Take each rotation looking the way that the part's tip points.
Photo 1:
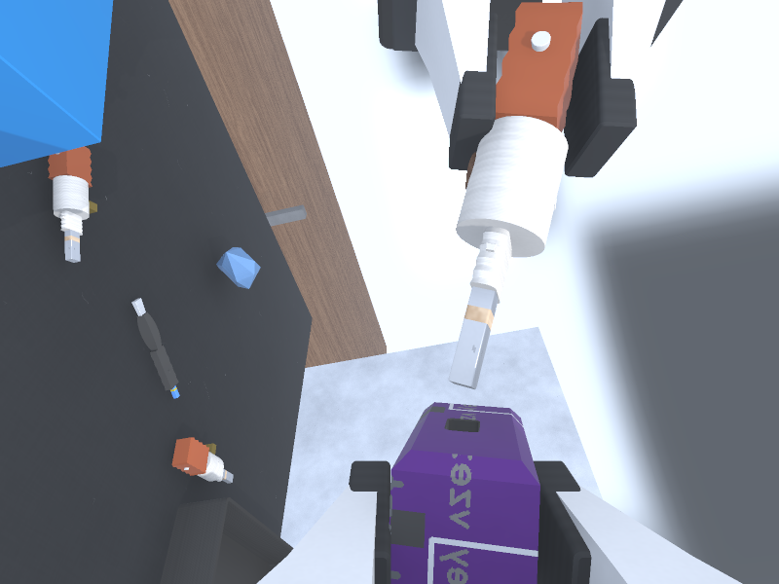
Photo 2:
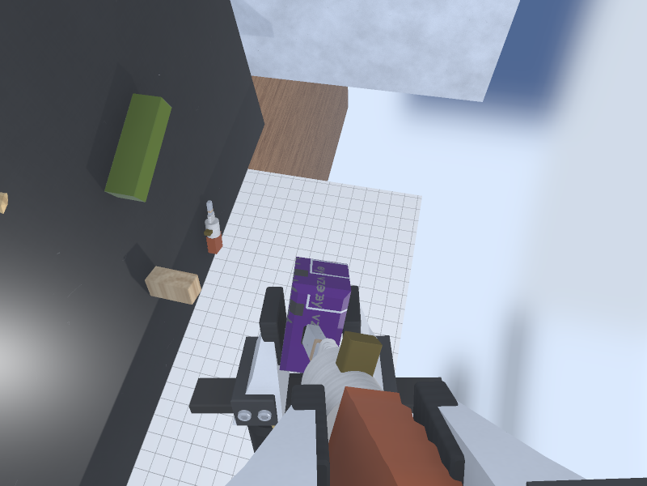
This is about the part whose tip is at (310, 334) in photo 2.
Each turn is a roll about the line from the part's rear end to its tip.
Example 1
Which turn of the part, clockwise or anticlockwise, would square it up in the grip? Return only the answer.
anticlockwise
